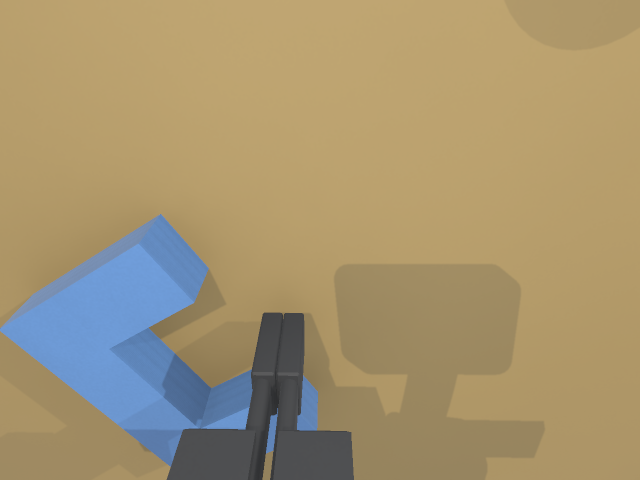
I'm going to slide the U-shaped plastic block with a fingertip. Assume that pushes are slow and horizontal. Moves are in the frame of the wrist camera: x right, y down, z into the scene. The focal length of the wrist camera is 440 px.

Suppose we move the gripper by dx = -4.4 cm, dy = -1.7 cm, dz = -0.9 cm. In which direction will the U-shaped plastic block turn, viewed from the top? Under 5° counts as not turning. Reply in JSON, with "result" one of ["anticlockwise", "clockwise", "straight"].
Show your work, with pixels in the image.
The push goes from [284, 332] to [104, 273].
In the image, it goes mostly left.
The center of mass is at [167, 369].
The push's line passes above the center of mass.
Pushing left, above the center of mass, turns it counterclockwise.
Answer: {"result": "anticlockwise"}

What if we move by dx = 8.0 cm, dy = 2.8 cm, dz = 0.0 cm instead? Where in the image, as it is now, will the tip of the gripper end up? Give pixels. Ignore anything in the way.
[581, 437]

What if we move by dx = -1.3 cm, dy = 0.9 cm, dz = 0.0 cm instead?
[236, 364]

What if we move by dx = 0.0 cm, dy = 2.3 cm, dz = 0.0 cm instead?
[284, 417]
